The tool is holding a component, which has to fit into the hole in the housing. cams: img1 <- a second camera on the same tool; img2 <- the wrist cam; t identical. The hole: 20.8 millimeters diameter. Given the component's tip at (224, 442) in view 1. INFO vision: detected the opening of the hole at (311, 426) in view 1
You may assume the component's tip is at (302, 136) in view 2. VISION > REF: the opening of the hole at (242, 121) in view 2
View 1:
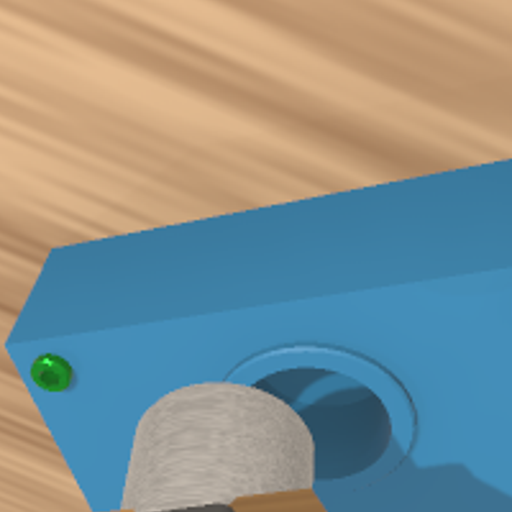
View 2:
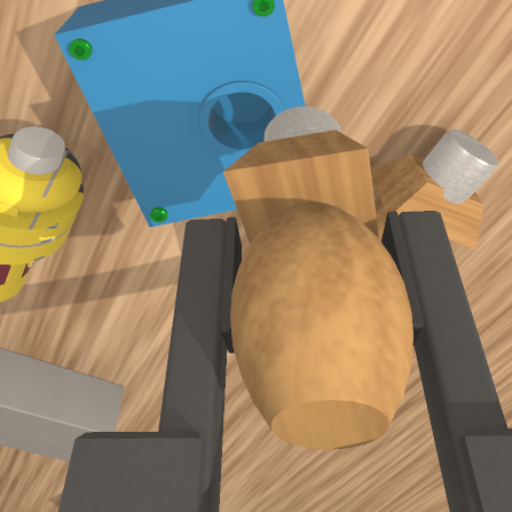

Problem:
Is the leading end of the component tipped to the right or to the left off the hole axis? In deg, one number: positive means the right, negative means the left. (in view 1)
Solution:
-5
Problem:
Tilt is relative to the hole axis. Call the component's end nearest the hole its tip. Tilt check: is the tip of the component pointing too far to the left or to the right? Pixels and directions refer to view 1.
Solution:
left
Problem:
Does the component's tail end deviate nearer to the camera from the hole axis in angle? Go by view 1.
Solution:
no
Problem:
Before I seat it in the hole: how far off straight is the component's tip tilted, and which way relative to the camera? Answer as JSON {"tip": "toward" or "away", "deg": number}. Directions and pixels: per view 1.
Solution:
{"tip": "toward", "deg": 3}
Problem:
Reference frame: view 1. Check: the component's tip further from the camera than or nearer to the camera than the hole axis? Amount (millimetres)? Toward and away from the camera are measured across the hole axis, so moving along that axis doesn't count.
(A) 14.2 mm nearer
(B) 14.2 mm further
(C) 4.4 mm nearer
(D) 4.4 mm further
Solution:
A
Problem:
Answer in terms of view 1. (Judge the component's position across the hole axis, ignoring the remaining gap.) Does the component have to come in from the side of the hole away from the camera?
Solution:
No
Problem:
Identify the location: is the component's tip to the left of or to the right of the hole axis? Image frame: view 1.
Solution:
left
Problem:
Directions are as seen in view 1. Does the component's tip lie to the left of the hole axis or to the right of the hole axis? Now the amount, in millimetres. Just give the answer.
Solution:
left, 10.2 mm
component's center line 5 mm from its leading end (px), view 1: (220, 475)
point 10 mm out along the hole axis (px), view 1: (303, 479)
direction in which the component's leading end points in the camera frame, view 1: [0.17, -0.73, 0.66]
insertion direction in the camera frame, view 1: [0.26, -0.68, 0.68]
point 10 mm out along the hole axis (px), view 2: (242, 140)
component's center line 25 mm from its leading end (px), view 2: (309, 206)
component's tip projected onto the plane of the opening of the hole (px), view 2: (293, 98)
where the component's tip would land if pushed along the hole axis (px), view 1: (250, 332)
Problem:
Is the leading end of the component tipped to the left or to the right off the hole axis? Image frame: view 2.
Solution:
right
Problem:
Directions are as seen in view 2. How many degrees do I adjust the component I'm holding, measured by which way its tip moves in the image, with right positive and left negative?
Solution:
-4°
